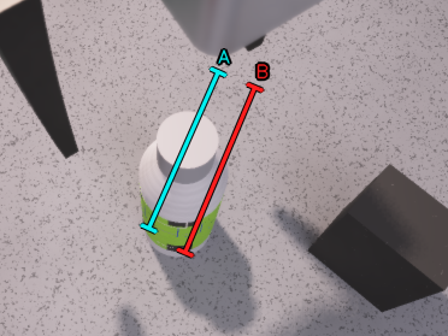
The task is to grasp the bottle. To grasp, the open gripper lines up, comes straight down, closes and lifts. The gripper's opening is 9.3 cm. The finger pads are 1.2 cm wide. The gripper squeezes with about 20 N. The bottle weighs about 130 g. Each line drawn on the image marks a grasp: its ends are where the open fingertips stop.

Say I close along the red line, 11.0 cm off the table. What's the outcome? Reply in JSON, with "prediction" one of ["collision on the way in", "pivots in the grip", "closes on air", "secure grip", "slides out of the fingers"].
{"prediction": "slides out of the fingers"}
